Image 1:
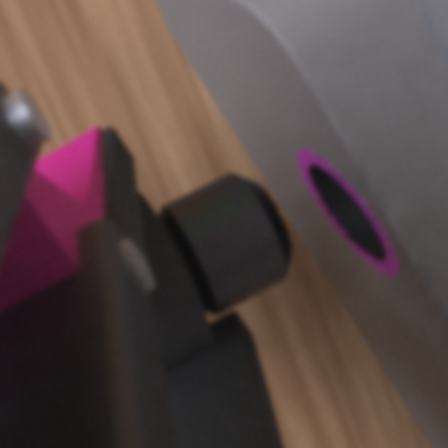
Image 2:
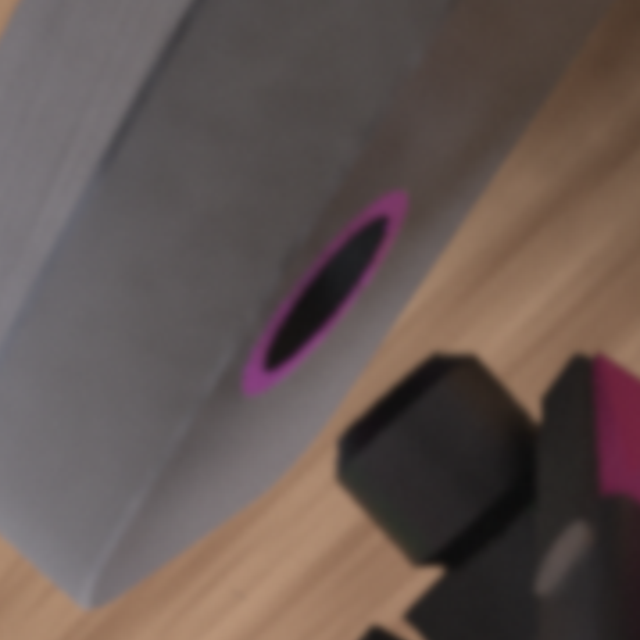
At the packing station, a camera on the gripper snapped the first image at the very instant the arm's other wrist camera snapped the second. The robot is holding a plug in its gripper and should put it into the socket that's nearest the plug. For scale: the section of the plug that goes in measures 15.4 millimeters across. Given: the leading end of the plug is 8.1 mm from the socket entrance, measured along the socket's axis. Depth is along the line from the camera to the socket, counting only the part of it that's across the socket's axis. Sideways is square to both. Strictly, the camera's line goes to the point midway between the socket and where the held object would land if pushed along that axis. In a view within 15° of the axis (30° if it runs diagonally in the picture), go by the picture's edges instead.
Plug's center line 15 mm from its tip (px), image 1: [164, 272]
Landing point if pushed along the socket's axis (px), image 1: [321, 180]
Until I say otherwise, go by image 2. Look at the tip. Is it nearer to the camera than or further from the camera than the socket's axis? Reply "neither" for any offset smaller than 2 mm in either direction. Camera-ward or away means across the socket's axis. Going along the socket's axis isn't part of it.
Further
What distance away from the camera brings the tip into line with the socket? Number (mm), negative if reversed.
-4.1
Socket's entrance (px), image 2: [326, 294]
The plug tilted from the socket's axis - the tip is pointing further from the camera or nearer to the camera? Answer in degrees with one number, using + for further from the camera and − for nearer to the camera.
-4
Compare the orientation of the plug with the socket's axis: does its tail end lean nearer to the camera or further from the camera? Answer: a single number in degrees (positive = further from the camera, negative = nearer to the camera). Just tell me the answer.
4
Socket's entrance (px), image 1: [347, 213]
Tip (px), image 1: [271, 219]
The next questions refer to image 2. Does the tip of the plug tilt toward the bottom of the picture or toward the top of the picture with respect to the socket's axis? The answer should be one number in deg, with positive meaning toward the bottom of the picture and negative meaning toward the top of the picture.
-10
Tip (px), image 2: [386, 395]
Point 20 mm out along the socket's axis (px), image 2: [528, 451]
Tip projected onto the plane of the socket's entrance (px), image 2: [308, 334]
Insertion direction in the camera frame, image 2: [-0.79, -0.59, 0.15]
